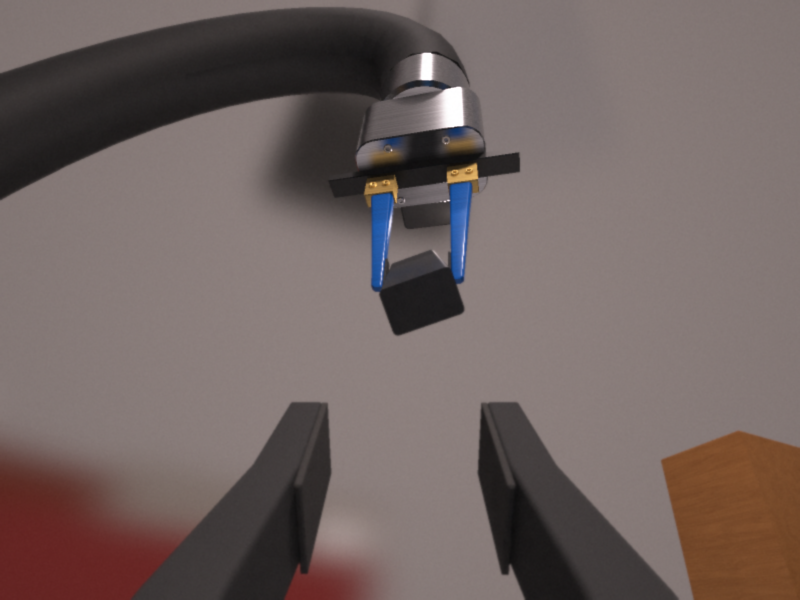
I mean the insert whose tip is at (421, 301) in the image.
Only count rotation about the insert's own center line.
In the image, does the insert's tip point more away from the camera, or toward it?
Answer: toward
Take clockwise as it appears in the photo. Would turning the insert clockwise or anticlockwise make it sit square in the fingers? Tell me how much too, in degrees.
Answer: clockwise, 13°
